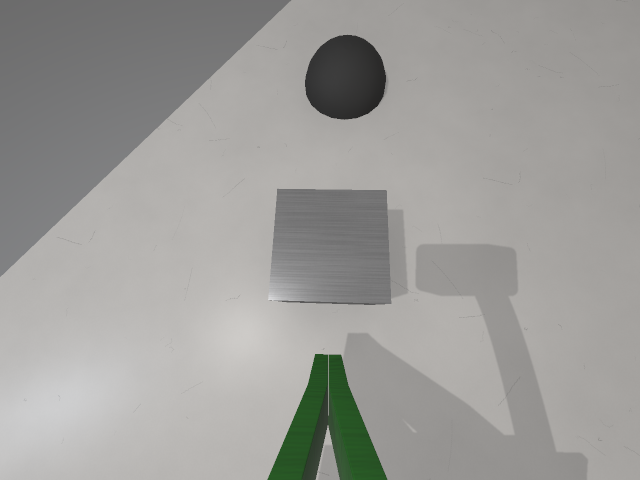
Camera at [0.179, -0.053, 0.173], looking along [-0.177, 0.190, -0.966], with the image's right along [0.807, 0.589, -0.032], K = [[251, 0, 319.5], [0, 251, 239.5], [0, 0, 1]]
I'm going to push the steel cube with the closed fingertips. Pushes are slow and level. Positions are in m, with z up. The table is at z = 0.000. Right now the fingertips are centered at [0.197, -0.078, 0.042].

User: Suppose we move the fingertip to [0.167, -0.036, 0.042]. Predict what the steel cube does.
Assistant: It slides along with almost no turn.

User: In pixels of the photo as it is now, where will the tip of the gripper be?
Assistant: [327, 266]

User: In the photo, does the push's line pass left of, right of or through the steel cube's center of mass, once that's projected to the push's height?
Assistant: Through it

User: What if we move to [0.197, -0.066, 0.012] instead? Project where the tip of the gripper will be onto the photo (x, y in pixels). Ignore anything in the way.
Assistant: [340, 342]

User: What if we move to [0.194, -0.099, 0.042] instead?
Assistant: [295, 409]

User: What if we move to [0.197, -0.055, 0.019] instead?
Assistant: [351, 328]

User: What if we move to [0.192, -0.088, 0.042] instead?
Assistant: [306, 384]

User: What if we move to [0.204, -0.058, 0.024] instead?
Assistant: [360, 341]

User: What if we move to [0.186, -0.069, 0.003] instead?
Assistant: [322, 334]
